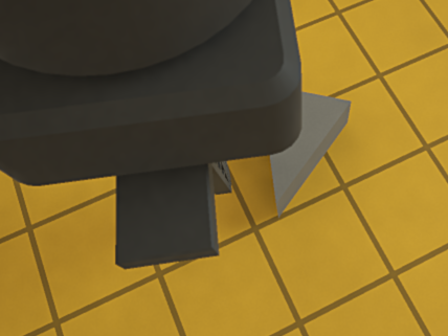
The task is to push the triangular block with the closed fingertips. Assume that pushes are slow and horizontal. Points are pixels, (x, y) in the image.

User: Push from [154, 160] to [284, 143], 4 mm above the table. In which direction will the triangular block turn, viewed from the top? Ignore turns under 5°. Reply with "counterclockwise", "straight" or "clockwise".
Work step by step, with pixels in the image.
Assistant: In the image, it goes mostly right.
The center of mass is at [296, 137]. Projected to the push's height, it's at [296, 142].
The push's line passes through the center of mass.
Pushing right, through the center of mass, slides it with almost no turn.
Answer: straight
